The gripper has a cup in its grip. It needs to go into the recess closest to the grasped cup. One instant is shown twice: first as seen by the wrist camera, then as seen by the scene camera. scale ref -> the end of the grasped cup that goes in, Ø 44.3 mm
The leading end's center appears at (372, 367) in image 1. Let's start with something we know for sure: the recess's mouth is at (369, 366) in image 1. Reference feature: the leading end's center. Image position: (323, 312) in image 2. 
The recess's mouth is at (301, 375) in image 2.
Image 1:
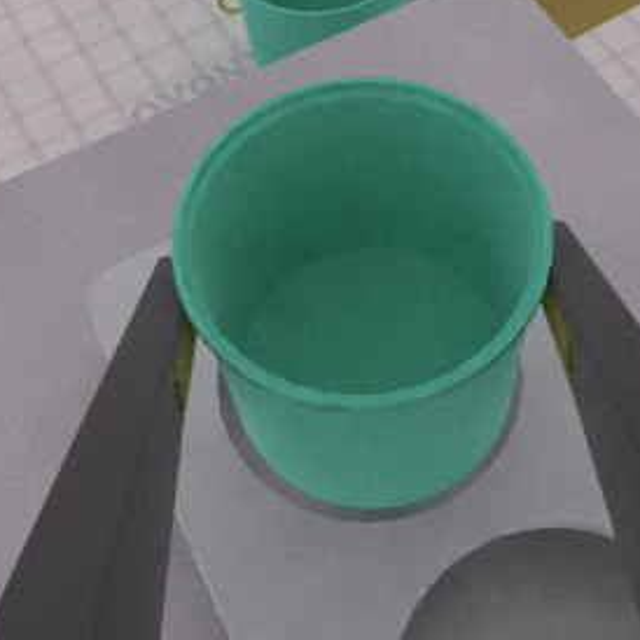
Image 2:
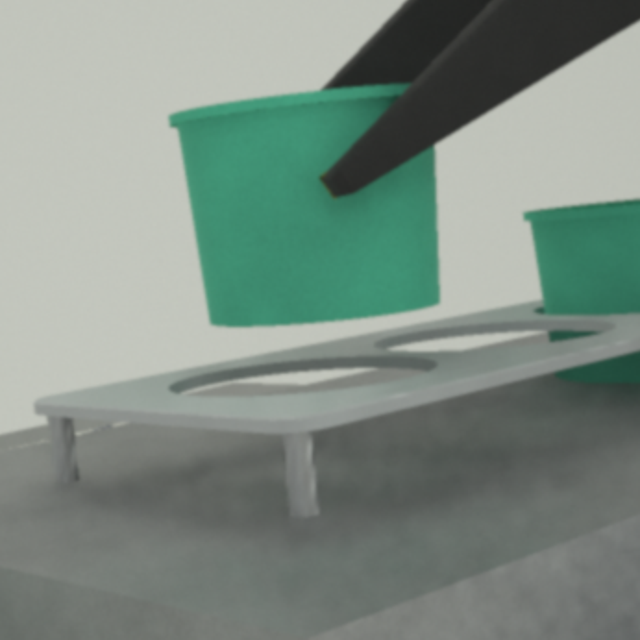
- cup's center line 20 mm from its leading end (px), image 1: (367, 302)
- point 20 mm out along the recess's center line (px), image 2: (291, 271)
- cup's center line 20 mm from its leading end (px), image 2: (313, 209)
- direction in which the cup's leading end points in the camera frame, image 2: [0.10, 0.99, 0.03]
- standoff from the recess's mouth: 11 mm
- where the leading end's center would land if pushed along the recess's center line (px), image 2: (329, 370)
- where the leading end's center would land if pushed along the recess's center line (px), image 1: (375, 400)
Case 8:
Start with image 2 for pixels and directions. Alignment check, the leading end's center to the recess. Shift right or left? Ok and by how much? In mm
5 mm left
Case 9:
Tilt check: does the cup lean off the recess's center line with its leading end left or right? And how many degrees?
0 degrees
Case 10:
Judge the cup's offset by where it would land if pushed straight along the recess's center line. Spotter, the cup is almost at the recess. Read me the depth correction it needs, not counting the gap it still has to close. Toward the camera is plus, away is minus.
+3 mm
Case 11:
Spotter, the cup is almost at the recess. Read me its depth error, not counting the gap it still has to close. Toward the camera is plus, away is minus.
-3 mm
